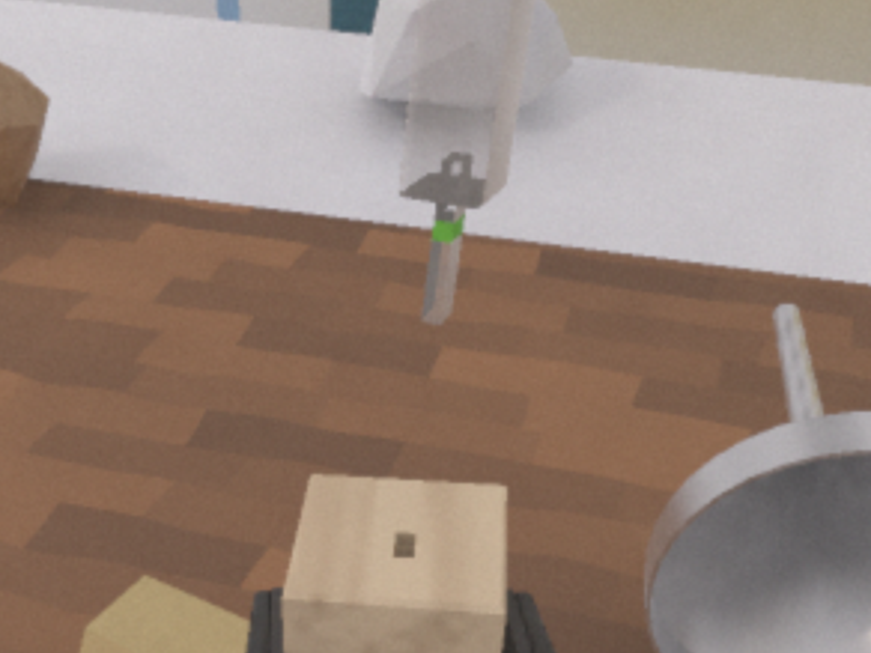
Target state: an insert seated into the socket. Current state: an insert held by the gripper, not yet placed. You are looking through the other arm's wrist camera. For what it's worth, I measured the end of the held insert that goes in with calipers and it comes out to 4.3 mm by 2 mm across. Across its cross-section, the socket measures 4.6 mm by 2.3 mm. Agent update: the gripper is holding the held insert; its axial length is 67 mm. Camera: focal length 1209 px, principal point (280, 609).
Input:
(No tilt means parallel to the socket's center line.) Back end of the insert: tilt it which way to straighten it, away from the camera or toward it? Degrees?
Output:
Toward the camera, 6.9°
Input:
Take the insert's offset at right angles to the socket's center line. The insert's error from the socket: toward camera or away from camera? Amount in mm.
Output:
Away from camera, 8.9 mm.
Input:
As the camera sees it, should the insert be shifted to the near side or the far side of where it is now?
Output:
the near side
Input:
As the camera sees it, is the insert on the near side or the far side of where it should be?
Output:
the far side
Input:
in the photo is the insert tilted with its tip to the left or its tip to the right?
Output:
left
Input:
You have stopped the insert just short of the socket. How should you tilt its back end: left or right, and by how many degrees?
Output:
Left, 4.0°
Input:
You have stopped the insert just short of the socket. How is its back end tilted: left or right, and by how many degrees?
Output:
Right, 4.0°
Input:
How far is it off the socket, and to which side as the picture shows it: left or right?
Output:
2.0 mm to the right
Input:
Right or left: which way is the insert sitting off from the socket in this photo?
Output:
right
